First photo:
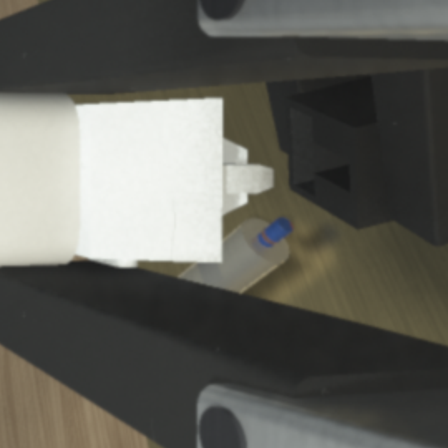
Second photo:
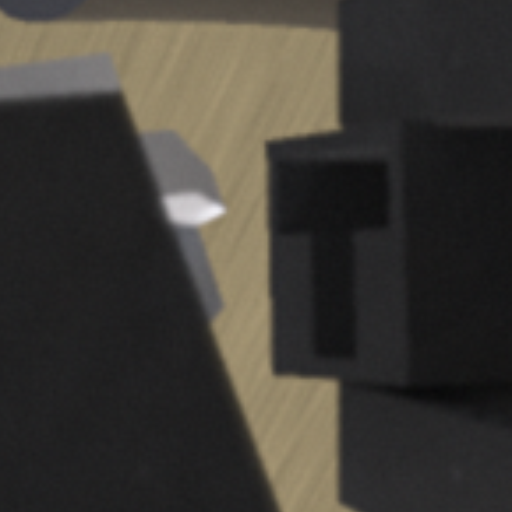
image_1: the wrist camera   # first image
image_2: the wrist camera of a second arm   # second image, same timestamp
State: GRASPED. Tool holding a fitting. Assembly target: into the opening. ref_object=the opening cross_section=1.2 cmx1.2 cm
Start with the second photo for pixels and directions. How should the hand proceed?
Tilt the fitting's back end 6° up in the image and 17° farther from the camera, pivoting on its leading end. Twist it 17° clockwise, as seen from its back end. Then guide it straight in.

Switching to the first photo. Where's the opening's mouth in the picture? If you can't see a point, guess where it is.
x=319, y=160

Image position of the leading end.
x=253, y=176

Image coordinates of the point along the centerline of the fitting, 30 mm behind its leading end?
x=50, y=178

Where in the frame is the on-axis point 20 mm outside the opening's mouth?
x=177, y=196

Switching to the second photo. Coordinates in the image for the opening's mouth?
x=332, y=255

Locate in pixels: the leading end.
x=190, y=252

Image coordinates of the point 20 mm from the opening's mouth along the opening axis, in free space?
x=10, y=257

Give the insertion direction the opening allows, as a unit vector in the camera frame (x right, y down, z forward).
[0.93, 0.01, 0.36]

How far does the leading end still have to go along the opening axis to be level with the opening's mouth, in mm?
9.2 mm

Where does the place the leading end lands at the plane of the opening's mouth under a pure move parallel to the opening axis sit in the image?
x=332, y=251

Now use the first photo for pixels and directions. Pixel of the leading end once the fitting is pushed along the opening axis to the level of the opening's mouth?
x=318, y=160
